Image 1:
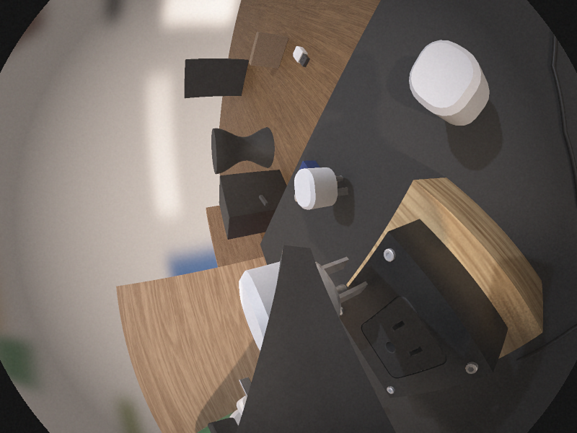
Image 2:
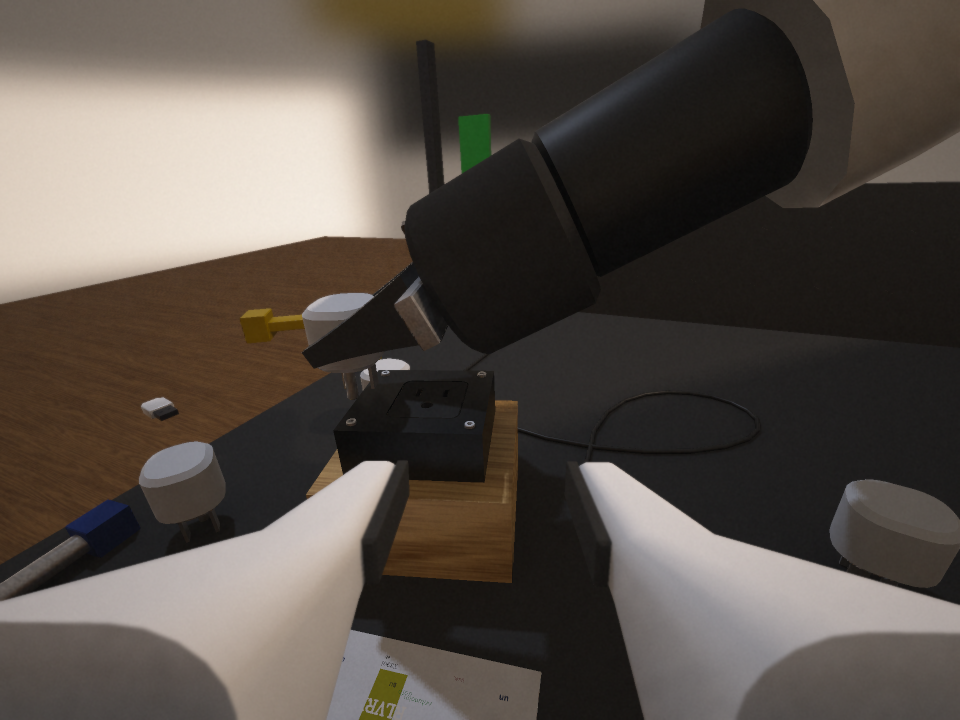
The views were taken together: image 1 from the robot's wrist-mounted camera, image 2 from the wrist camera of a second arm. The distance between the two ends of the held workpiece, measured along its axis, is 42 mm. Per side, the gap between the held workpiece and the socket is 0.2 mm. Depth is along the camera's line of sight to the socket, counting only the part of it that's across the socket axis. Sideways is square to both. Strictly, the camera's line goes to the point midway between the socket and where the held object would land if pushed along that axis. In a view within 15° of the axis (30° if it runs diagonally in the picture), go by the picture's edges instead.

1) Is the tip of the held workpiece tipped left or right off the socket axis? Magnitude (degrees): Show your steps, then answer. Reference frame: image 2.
Tip at (358, 391)
30 mm back along its center line: (346, 329)
If it were straight, that would be at (346, 329)
The difference has a component of 0.0 px left
At about 2.46 px/mm, that's 0.0 / 2.46 = 0.0 mm
Its rear end leans asin(0.0 / 30) = 0° that way
Answer: 0°

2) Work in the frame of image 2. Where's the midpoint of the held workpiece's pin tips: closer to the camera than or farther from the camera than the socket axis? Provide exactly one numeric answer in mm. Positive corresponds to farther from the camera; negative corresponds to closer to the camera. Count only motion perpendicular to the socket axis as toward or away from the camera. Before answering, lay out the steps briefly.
Image 2: tip at (358, 391), socket at (429, 398)
Image 1: tip at (349, 281), socket at (398, 343)
Let g be the gap along the axis, d the offset away from image 2's camera, and s the offset to the right in image 2
s ≈ -30.7 mm
In image 2 it looks 6.5 mm out along the axis: 0.88 g + 0.48 d + 0.04 s = 6.5
In image 1 it looks -1.8 mm out along the axis: 0.78 g - 0.61 d - 0.11 s = -1.8
Solving: g = 2.4 mm, d = 11.6 mm
Answer: 11.6

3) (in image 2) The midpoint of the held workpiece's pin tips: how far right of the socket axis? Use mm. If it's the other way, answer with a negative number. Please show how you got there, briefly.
Tip at (358, 391), socket at (429, 398)
Gap along the axis ≈ 2.6 mm
Pushed straight in, it lands at (359, 396)
Its miss has a component of 69.8 px left
Scale that way ≈ 2.27 px/mm
Offset = 69.8 / 2.27 = 30.7 mm
Answer: -30.7
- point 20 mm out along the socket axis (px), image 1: (360, 373)
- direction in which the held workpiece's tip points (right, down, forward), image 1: [0.89, -0.17, 0.42]
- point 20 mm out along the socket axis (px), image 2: (425, 357)
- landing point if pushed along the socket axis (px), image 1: (354, 279)

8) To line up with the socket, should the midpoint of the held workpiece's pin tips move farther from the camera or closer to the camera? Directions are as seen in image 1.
closer
